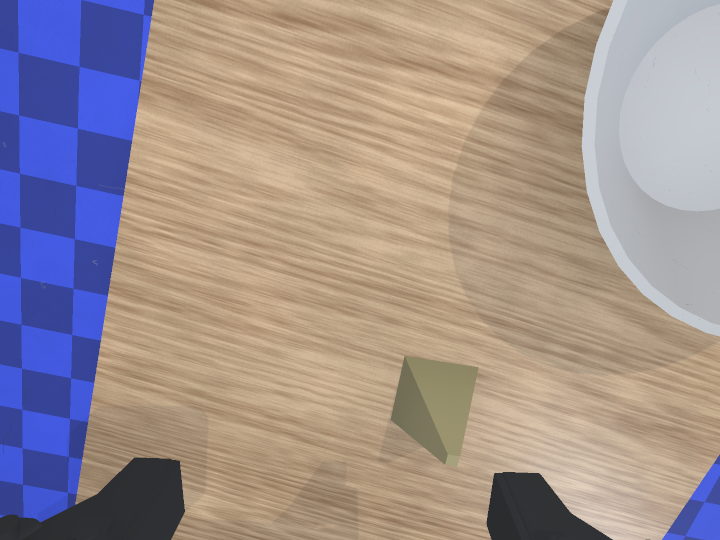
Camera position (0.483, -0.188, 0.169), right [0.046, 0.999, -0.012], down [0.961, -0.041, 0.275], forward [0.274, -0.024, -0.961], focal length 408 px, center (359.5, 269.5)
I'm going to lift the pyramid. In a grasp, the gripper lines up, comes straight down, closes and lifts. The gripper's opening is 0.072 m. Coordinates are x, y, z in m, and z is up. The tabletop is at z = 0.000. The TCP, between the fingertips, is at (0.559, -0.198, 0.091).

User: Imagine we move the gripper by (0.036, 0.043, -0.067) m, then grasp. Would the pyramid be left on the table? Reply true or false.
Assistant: false

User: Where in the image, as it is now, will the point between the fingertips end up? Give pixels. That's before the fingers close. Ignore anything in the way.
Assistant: (456, 431)
